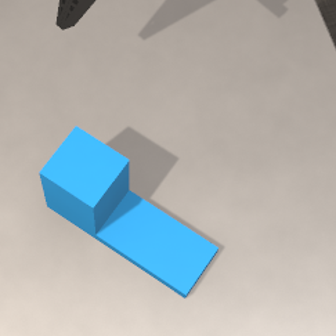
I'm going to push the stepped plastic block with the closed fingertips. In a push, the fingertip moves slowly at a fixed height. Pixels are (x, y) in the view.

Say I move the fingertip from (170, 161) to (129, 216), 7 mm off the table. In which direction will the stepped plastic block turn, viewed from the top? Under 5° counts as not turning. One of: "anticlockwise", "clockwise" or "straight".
clockwise
